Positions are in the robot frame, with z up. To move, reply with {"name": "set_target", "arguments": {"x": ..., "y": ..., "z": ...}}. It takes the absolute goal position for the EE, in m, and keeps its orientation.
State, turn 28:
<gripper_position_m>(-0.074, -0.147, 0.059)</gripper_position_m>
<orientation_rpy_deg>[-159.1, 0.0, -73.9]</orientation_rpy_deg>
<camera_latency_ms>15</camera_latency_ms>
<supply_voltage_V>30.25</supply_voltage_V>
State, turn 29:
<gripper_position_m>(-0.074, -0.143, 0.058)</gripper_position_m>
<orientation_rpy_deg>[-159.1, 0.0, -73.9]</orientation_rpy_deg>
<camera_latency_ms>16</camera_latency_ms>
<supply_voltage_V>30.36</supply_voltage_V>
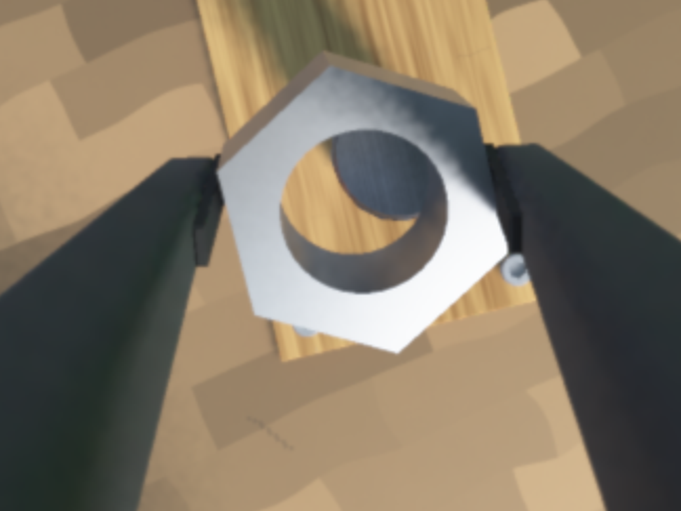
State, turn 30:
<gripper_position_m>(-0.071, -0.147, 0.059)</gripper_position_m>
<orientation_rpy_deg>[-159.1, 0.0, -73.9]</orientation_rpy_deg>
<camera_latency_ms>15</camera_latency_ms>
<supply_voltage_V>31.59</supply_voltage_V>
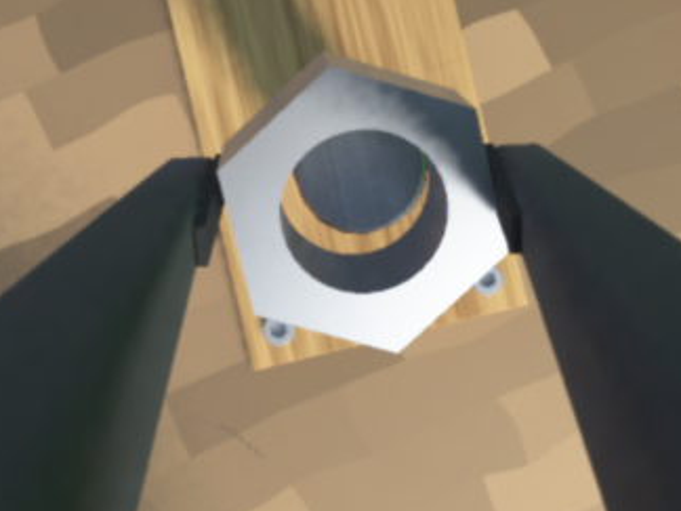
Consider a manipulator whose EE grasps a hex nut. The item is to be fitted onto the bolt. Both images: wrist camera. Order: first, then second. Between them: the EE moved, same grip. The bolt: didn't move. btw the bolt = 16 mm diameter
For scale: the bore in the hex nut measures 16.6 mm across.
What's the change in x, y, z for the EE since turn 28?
(0.003, 0.000, 0.000)
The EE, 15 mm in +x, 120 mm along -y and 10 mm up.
{"name": "set_target", "arguments": {"x": -0.056, "y": -0.267, "z": 0.069}}
